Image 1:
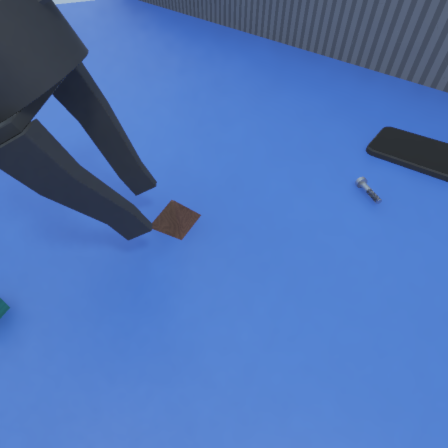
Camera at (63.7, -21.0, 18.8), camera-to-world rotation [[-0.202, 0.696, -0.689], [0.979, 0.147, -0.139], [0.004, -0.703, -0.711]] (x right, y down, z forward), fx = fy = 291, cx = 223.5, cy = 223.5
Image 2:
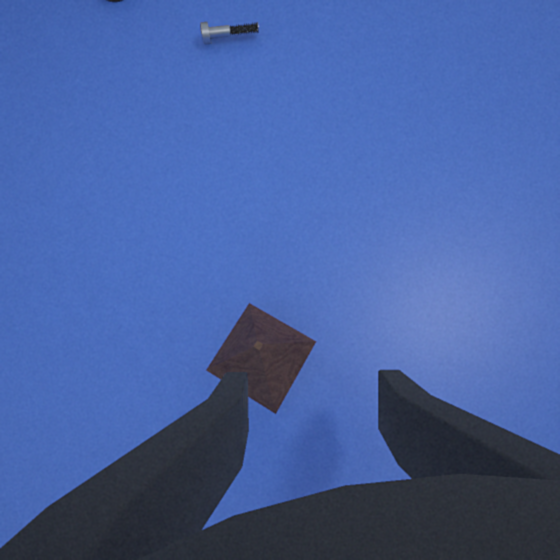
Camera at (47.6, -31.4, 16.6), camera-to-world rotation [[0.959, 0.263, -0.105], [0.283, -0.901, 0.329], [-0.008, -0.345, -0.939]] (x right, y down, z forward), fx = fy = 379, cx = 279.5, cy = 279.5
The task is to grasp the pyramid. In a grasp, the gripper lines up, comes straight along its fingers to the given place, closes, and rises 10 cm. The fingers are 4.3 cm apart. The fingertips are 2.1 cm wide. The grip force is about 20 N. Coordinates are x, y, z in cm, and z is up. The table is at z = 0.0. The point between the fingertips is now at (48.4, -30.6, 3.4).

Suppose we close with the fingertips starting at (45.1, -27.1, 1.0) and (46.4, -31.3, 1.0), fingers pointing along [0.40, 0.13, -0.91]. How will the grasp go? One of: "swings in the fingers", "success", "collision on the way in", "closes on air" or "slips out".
slips out
